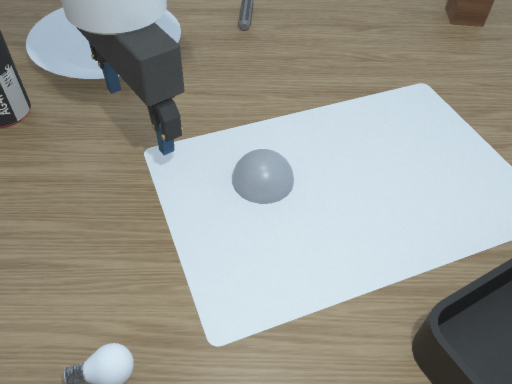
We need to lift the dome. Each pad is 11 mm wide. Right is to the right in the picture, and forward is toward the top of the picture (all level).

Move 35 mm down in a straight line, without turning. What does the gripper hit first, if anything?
The table
